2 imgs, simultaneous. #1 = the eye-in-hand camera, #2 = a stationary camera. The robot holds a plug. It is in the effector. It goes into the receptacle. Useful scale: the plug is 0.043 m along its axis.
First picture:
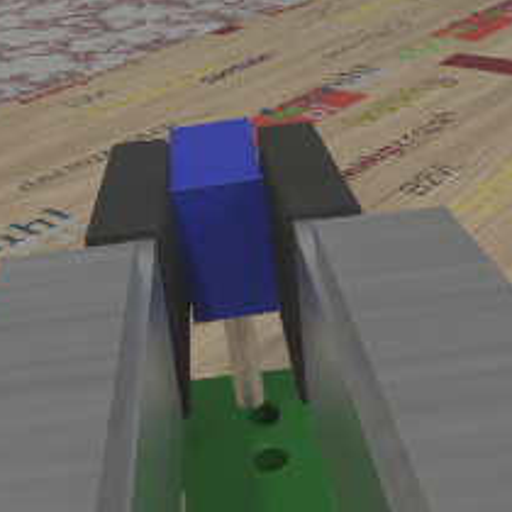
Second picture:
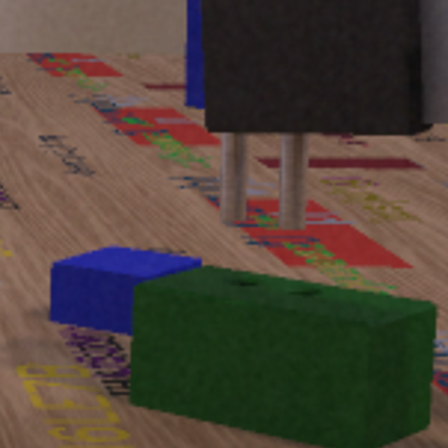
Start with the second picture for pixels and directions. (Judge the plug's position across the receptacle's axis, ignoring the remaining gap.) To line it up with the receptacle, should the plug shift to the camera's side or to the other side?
the other side

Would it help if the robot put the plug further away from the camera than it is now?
Yes

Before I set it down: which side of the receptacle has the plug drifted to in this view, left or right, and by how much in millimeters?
Left, 2.5 millimeters

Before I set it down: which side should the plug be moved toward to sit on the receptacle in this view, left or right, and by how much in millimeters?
Right, 2.5 millimeters
